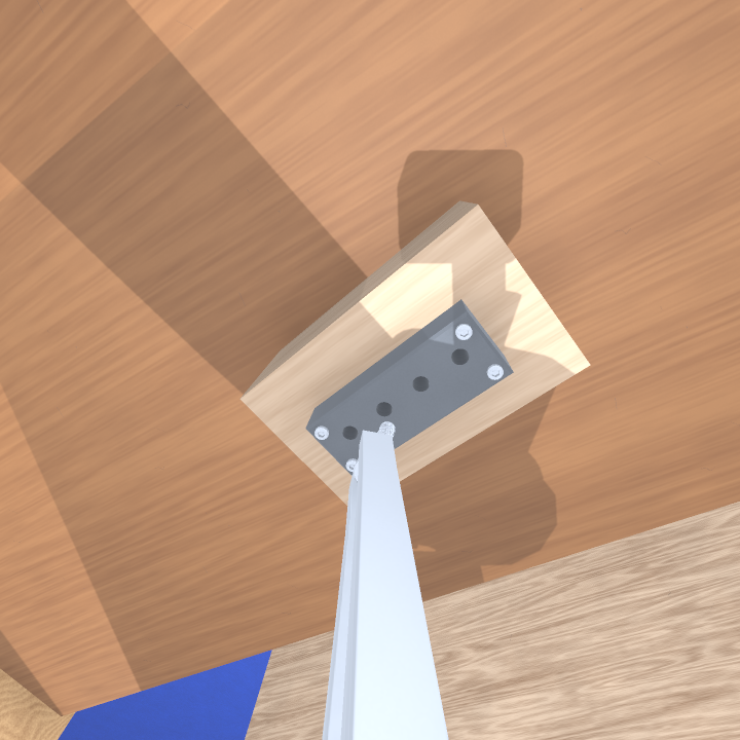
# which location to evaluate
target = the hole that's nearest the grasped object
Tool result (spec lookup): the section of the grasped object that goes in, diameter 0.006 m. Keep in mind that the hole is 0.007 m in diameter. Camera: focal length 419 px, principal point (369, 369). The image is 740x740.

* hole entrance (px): (384, 409)
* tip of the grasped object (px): (387, 428)
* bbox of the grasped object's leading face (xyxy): [380, 421, 395, 435]
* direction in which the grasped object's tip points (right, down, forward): [0.21, -0.34, 0.92]
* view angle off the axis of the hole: 29°
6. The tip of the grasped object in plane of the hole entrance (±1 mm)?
no
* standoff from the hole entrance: 19.6 mm
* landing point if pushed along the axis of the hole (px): (390, 404)
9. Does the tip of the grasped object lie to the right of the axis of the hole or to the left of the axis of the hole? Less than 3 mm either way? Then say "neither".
neither
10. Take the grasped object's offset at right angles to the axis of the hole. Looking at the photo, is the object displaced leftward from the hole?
No
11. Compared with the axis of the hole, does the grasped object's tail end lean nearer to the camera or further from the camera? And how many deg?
Unclear from this view: somewhere between 13° nearer and 17° further. A closer look or another angle would help.
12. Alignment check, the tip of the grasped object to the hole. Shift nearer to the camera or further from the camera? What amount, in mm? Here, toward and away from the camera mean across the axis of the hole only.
2.8 mm further
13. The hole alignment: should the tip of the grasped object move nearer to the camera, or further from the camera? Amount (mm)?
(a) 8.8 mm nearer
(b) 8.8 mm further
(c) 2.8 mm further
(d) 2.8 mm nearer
c
